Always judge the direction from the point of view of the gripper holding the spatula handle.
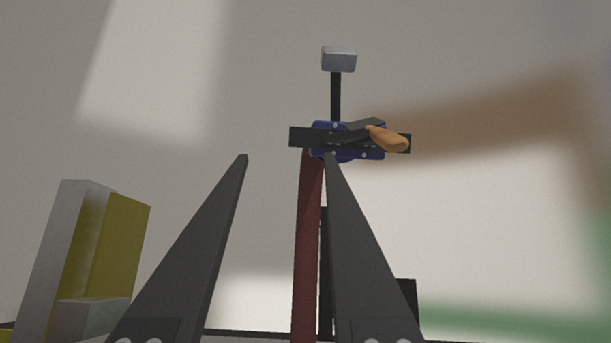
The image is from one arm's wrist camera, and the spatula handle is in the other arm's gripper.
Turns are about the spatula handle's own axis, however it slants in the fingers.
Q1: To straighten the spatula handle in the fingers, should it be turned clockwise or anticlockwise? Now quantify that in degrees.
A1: 17.2 degrees anticlockwise

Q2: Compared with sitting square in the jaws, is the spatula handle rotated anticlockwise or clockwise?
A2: Clockwise
